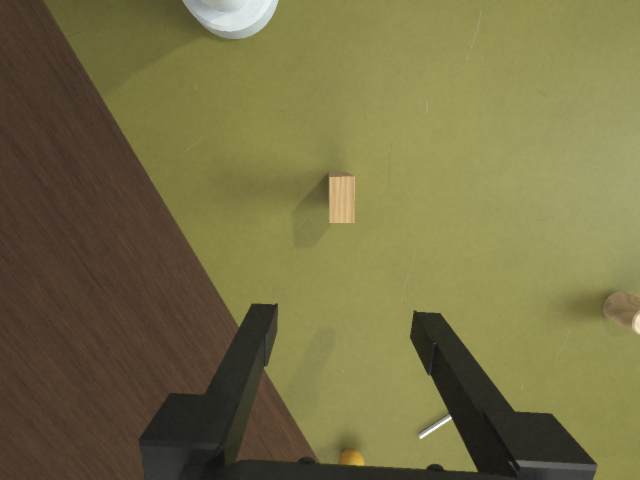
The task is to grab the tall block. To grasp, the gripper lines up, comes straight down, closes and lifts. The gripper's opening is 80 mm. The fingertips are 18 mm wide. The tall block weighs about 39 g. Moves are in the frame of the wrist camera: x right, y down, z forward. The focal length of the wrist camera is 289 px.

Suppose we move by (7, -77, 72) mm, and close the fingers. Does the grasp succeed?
Yes

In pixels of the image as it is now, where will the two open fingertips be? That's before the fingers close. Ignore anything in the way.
(298, 203) and (392, 208)

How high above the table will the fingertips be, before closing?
72 mm
